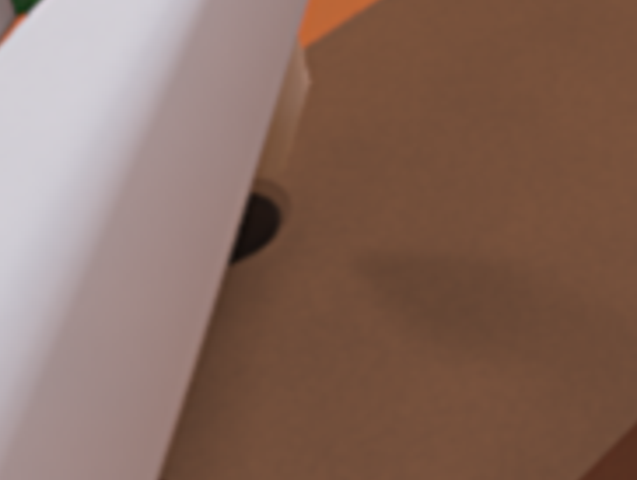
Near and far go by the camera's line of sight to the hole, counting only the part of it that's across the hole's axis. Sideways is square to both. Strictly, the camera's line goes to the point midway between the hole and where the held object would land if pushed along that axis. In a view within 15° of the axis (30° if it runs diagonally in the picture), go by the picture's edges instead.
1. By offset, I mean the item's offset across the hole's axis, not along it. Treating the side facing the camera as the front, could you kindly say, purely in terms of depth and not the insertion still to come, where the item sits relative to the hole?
In front of it
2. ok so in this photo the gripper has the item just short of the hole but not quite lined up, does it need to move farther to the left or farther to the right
farther to the left
